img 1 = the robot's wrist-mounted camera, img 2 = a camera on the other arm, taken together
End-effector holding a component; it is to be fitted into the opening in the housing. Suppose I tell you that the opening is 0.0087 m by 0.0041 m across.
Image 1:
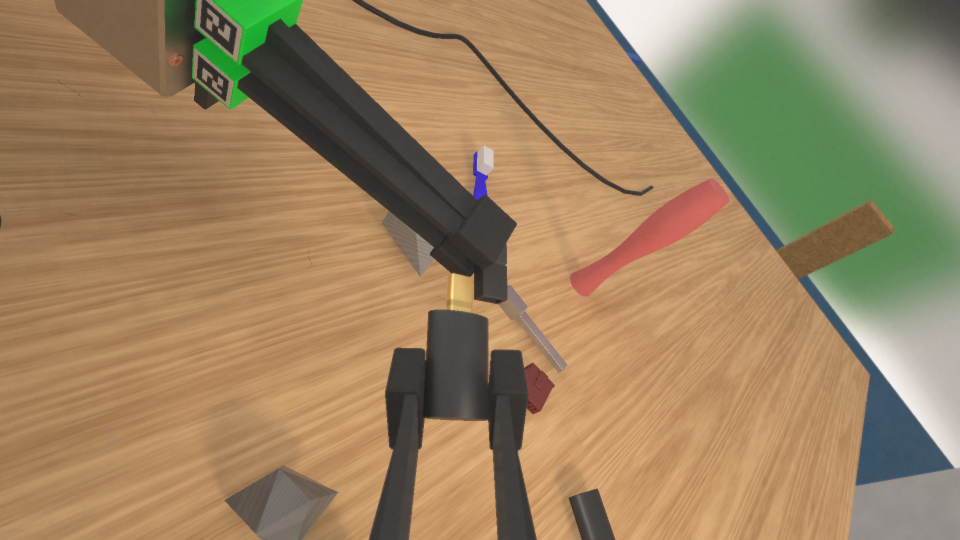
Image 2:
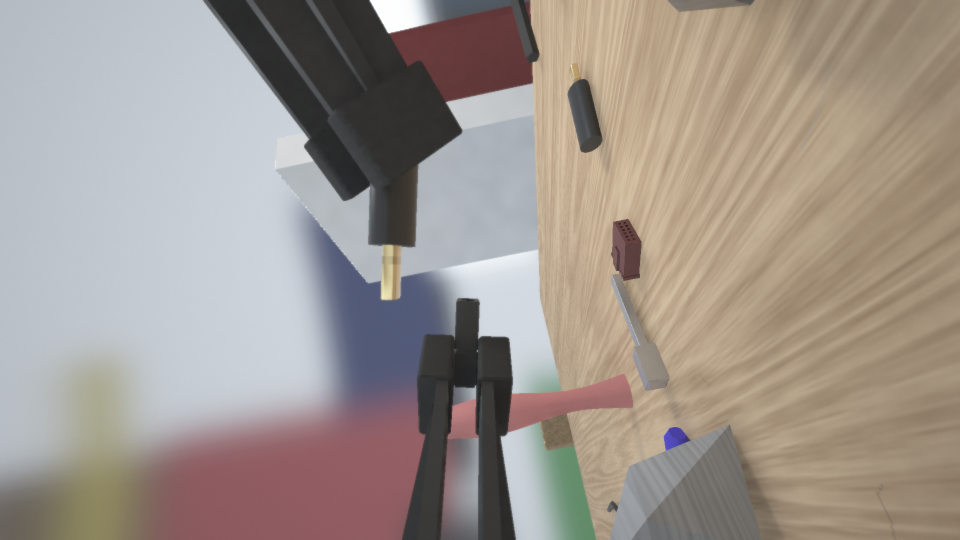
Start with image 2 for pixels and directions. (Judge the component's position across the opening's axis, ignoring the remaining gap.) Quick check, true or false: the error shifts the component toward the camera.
True

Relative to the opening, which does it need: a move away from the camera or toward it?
away

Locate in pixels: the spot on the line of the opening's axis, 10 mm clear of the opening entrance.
[469, 267]

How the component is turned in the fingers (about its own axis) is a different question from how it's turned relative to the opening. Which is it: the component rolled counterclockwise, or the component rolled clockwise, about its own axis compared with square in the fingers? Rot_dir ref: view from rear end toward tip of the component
Clockwise

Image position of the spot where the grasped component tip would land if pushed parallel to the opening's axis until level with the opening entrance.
[390, 305]

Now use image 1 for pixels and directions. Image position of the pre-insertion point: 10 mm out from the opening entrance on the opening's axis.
[490, 325]

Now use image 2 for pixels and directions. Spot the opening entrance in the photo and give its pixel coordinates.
[468, 299]

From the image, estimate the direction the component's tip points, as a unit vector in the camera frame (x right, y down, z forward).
[-0.04, 1.00, 0.02]

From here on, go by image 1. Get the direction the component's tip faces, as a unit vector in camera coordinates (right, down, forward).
[0.01, -0.93, 0.37]

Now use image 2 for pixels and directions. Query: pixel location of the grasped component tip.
[390, 298]

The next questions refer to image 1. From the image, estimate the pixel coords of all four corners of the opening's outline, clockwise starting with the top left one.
[478, 299], [484, 296], [502, 300], [497, 303]

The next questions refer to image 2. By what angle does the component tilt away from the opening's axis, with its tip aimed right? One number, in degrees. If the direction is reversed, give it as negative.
0.0

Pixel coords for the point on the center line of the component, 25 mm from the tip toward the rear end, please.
[394, 199]

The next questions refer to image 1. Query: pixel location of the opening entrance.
[490, 300]

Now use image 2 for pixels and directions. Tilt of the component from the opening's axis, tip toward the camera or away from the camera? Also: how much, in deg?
0.0°

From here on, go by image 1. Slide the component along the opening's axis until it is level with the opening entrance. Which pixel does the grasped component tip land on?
[460, 272]

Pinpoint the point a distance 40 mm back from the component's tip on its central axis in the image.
[456, 402]

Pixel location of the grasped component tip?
[460, 277]

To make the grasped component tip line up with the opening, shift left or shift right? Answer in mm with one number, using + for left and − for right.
-11.0
